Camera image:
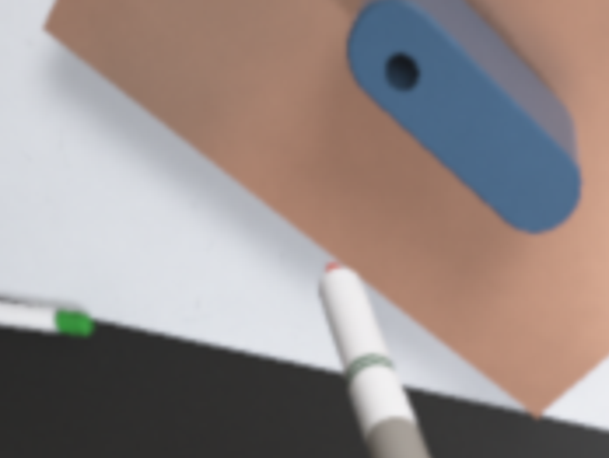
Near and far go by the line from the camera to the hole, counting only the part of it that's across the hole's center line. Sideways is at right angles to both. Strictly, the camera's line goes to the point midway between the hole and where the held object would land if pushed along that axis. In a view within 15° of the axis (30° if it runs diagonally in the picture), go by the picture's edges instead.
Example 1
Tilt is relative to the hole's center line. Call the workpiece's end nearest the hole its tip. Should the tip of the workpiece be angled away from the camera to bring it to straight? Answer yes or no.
no
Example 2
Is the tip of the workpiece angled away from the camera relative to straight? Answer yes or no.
yes
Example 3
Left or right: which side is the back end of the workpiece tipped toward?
Right
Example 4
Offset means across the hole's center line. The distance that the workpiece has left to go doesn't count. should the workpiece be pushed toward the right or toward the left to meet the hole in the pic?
toward the right
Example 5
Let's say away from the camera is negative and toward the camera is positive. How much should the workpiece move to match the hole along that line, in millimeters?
+7 mm
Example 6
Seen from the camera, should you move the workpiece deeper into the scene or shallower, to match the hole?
Shallower
